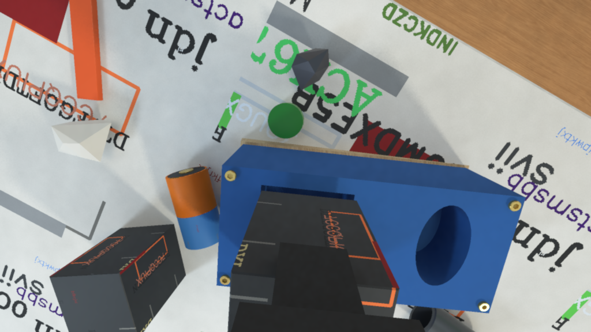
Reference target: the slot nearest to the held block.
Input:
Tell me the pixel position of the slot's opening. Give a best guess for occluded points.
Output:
(302, 232)
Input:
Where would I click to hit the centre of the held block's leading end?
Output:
(303, 238)
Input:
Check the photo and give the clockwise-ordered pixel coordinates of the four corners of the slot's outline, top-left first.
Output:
(261, 184), (354, 194), (341, 276), (254, 267)
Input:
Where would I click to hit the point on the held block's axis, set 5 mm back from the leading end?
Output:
(303, 242)
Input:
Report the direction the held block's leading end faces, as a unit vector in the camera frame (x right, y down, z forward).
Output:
[0.02, -0.25, 0.97]
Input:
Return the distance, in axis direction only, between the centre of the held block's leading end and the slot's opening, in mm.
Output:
8.6 mm
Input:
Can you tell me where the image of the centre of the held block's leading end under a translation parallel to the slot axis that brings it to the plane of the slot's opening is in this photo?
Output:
(303, 231)
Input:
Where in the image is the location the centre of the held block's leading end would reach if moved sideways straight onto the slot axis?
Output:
(302, 239)
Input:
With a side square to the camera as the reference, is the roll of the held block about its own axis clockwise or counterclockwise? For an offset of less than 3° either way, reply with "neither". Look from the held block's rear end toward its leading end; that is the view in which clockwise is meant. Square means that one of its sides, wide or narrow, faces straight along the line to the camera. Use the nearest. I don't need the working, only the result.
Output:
Clockwise
